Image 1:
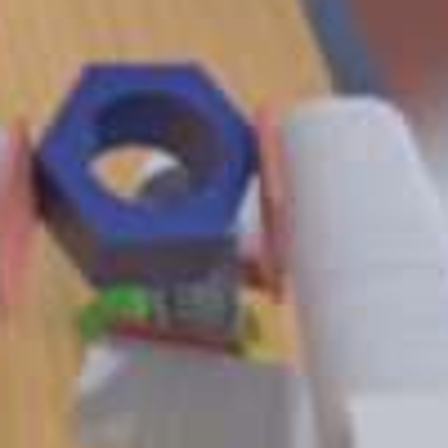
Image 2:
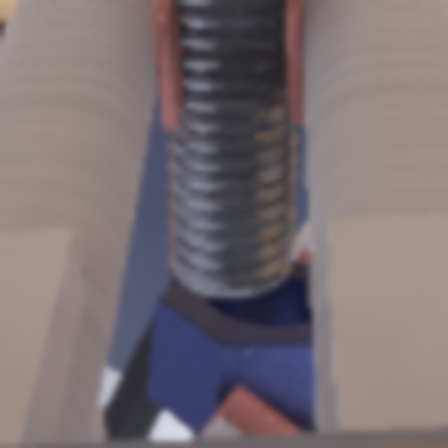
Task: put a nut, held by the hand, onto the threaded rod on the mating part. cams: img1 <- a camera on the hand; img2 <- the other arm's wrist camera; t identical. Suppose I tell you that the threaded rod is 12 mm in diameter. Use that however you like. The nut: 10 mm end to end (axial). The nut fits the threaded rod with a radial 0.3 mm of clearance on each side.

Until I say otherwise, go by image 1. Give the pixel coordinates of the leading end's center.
(139, 201)
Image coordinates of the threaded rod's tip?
(183, 207)
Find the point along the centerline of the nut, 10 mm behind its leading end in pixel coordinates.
(153, 147)
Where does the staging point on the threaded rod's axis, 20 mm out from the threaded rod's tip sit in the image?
(174, 101)
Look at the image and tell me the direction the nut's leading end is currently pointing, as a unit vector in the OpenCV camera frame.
[-0.19, 0.58, 0.79]
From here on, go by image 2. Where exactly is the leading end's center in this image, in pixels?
(268, 297)
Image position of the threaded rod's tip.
(231, 262)
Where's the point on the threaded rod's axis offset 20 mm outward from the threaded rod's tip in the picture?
(229, 437)
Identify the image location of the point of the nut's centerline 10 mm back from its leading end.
(259, 394)
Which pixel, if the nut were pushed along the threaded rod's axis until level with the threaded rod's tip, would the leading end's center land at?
(269, 242)
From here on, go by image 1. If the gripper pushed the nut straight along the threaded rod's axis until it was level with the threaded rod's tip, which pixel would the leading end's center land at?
(143, 230)
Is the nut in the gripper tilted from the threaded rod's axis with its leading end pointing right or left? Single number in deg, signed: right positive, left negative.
-12
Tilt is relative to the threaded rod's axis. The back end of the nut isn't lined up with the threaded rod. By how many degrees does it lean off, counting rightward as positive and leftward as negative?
+12°
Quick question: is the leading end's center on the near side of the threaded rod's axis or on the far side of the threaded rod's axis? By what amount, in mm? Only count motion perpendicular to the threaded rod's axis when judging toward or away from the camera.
near side, 2.1 mm
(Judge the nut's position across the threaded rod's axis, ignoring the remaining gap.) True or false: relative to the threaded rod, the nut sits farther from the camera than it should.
False
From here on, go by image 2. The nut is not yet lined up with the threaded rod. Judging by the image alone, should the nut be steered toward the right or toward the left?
Toward the left
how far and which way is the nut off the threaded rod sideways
3.6 mm right
